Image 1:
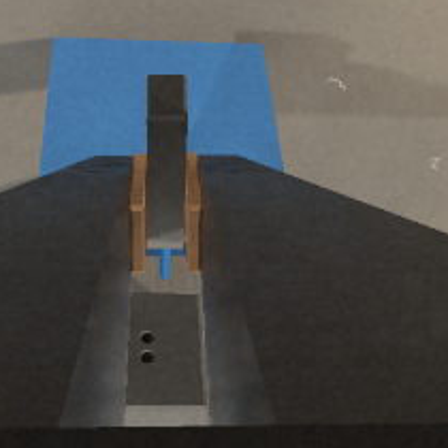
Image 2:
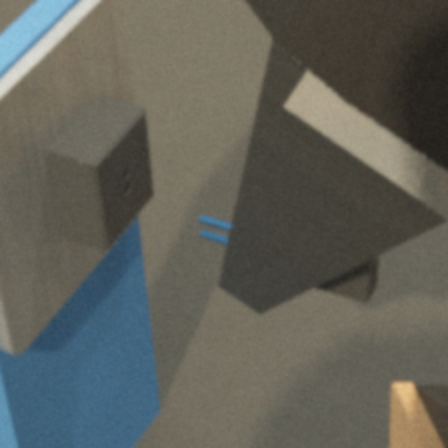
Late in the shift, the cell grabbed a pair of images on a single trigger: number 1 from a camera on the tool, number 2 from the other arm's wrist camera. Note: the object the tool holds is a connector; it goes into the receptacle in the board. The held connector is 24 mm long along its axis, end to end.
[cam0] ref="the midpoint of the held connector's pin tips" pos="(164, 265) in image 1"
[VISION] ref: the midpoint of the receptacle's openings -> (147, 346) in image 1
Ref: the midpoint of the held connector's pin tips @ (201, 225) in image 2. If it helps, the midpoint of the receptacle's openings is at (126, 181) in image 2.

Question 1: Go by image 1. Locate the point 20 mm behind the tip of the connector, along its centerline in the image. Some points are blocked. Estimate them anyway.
(166, 126)

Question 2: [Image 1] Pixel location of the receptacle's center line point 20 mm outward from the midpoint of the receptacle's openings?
(156, 229)

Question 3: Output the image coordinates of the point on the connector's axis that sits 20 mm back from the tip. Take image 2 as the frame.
(344, 268)

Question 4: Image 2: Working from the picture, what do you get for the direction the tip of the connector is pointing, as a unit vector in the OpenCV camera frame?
[-0.90, -0.29, 0.33]

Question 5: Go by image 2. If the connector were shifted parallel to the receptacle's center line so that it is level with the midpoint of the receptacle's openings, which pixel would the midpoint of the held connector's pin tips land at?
(123, 198)

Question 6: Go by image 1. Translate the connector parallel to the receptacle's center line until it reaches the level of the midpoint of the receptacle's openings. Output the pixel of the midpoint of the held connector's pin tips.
(158, 331)

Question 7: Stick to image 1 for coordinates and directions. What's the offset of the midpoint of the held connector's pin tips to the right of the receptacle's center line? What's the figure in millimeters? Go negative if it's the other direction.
1.1

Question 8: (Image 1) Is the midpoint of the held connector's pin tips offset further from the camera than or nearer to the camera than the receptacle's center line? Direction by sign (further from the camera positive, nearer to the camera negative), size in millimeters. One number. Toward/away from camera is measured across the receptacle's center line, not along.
2.1

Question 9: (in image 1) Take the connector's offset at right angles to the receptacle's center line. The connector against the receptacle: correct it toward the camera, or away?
toward the camera

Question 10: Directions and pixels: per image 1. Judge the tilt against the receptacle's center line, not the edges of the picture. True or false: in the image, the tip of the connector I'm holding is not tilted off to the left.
True

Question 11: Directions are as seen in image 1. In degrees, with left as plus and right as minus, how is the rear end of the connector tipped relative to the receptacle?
+3°
